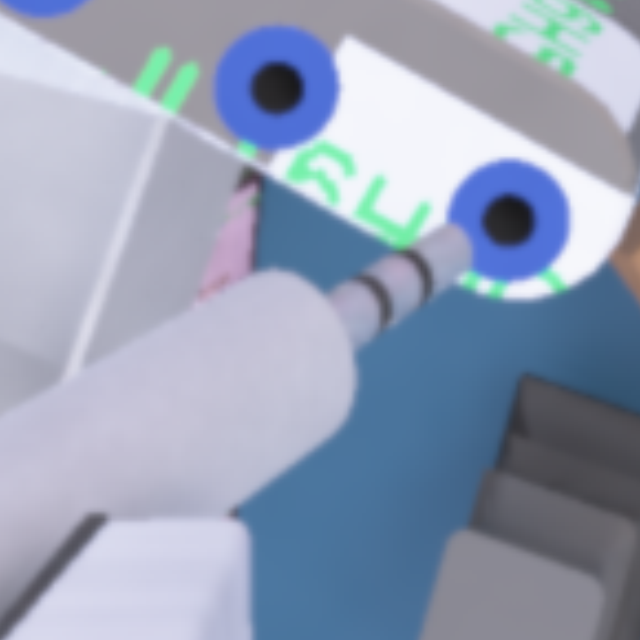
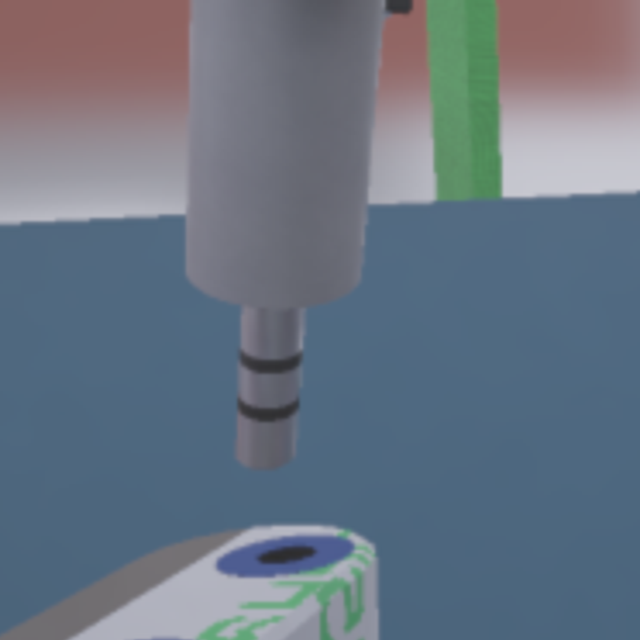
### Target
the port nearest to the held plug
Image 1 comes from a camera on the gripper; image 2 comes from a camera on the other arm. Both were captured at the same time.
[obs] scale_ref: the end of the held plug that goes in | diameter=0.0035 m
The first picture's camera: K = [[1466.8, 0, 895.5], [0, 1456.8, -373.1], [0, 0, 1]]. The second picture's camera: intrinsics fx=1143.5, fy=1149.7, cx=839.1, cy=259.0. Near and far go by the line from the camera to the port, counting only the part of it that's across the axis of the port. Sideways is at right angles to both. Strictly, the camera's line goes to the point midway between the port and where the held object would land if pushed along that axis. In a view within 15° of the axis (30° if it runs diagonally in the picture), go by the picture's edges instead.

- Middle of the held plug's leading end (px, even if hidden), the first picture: (456, 247)
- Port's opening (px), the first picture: (509, 220)
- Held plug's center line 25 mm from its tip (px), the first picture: (108, 472)
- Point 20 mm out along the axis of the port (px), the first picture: (419, 366)
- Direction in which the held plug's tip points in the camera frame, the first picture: [0.38, -0.04, 0.92]
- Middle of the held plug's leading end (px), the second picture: (265, 459)
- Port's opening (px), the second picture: (286, 555)
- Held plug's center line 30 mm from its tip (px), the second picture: (290, 11)
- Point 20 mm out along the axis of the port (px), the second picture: (275, 258)
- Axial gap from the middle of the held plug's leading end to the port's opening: 7.0 mm
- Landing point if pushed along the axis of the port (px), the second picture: (270, 565)
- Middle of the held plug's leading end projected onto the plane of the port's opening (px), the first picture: (484, 204)
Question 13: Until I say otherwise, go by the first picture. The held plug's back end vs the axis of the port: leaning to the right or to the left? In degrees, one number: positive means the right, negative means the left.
-24
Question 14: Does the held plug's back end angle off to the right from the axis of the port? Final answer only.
No
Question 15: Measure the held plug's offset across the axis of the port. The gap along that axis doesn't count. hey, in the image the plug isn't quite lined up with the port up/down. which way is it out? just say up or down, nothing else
up
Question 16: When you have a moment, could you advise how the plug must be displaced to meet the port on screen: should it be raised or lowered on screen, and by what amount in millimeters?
Lowered, 1.1 mm
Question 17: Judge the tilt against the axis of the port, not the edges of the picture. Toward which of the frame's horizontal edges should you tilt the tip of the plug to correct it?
Toward the bottom edge
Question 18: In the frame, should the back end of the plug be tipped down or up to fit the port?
up
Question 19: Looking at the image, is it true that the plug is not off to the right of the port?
Yes
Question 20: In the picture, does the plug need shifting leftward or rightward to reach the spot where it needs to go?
It needs shifting rightward.
